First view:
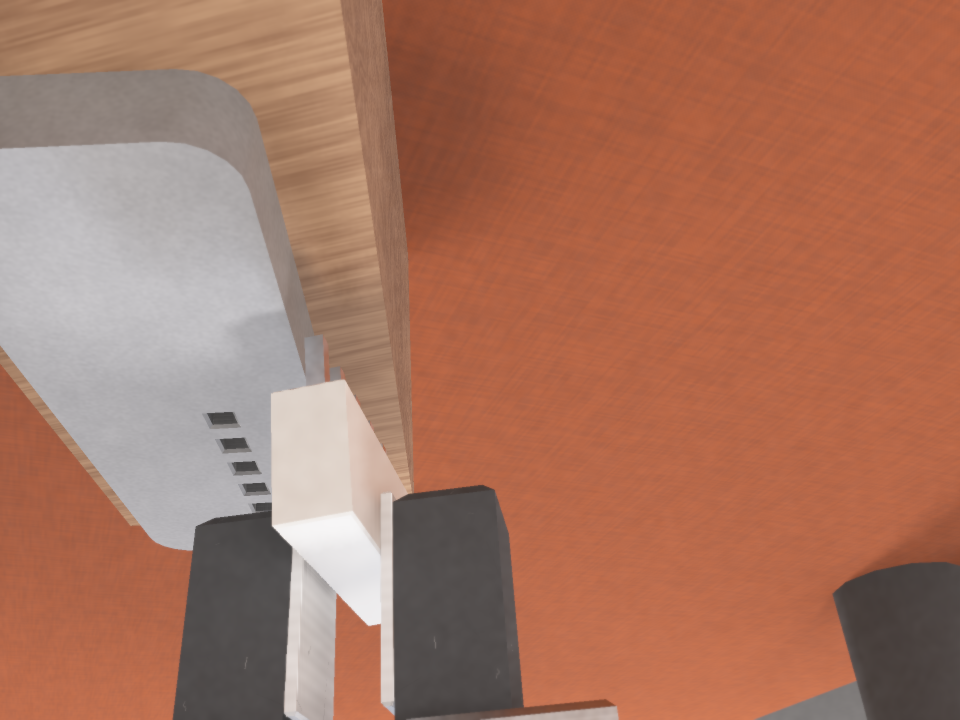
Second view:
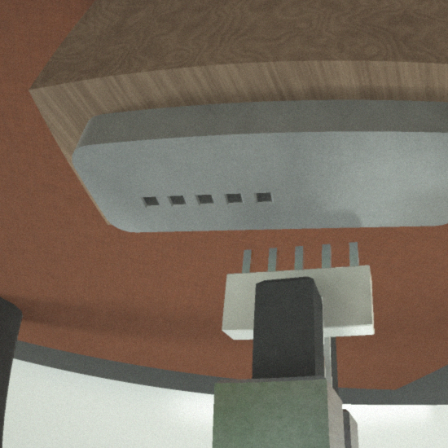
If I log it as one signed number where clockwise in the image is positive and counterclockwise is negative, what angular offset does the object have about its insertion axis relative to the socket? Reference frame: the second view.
-9°
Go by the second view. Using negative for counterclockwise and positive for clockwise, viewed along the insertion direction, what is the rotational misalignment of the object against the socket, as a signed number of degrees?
-9°
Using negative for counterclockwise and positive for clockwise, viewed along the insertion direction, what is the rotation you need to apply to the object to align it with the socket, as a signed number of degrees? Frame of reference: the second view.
+9°
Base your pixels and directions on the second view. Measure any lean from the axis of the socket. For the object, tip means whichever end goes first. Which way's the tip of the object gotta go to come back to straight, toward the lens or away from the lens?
Away
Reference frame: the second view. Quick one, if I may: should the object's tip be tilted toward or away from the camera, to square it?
Away
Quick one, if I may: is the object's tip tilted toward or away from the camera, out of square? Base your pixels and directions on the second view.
Toward
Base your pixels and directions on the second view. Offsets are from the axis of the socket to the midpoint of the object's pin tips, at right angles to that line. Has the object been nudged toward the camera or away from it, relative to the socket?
Away from it
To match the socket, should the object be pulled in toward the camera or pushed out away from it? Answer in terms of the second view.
Pulled in
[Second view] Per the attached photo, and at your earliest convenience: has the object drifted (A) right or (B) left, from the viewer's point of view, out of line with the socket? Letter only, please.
A
